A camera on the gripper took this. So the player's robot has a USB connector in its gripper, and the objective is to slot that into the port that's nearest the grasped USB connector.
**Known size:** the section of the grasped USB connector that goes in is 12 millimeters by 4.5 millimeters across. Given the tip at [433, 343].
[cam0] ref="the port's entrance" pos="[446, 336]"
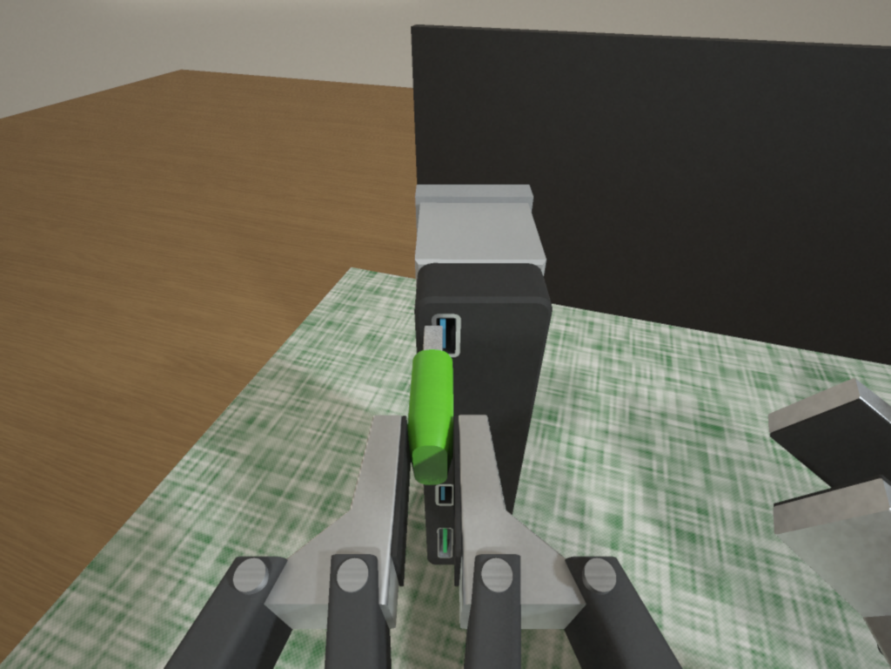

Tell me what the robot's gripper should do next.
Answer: Move the USB connector 3.2 mm right. Then slide it straight in.
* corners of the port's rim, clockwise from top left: [436, 317], [456, 317], [455, 354], [436, 354]
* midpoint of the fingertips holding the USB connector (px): [431, 437]
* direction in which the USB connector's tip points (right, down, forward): [0.00, -0.65, 0.76]
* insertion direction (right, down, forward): [0.00, -0.65, 0.76]
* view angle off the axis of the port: 41 degrees
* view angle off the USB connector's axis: 42 degrees
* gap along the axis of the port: 3.2 mm
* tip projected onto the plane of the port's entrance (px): [434, 335]
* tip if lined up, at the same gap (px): [446, 344]
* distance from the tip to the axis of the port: 3.2 mm
